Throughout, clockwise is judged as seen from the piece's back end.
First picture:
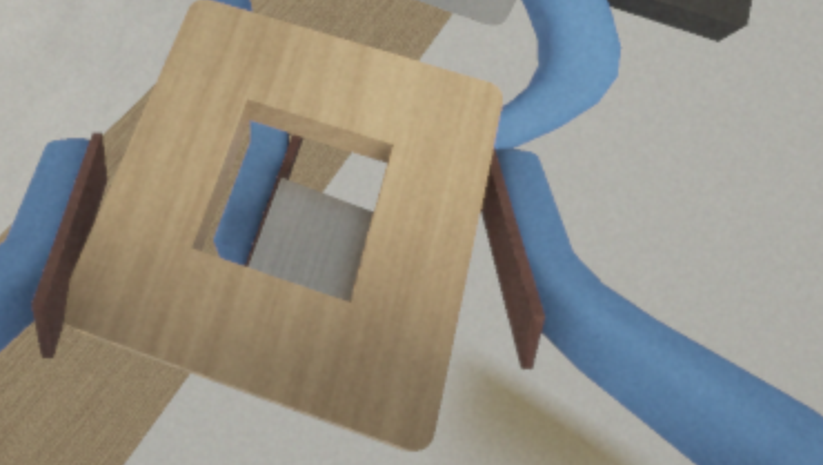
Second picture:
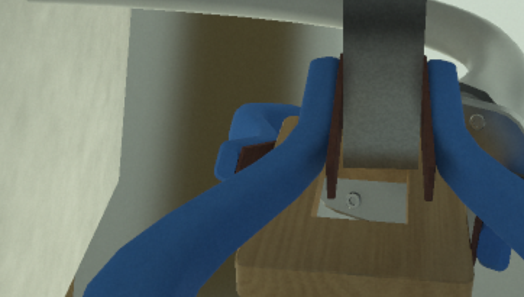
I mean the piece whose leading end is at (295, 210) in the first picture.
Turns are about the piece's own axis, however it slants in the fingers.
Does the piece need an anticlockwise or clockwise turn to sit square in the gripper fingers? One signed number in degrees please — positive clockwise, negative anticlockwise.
-17
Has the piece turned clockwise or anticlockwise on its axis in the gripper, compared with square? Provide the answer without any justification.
Clockwise
